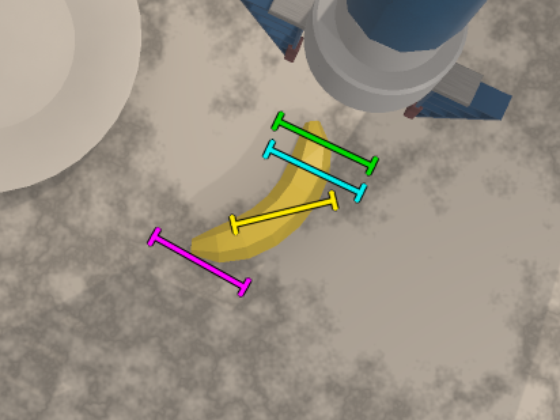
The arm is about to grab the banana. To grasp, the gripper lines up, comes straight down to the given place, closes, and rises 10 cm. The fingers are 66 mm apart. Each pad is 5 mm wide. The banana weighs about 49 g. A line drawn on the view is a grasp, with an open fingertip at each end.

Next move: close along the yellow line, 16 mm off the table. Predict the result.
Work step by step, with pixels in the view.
Open fingertips: (233, 224) and (333, 200)
Way in: a finger hits the banana at (234, 228).
Answer: A finger hits the banana on the way in.
